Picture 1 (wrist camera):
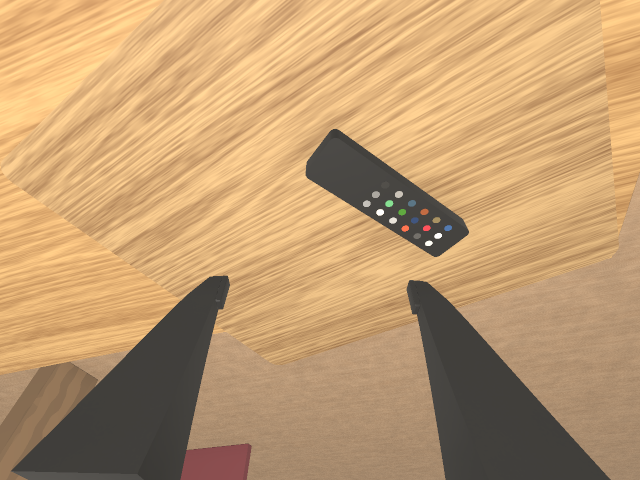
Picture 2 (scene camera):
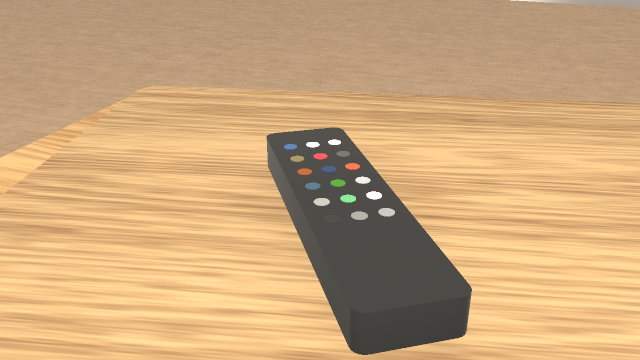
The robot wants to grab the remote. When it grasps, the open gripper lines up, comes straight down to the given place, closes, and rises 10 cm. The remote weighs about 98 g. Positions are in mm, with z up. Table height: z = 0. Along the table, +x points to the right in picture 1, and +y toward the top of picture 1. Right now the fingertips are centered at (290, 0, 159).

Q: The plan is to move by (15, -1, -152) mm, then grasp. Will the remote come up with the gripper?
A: No.
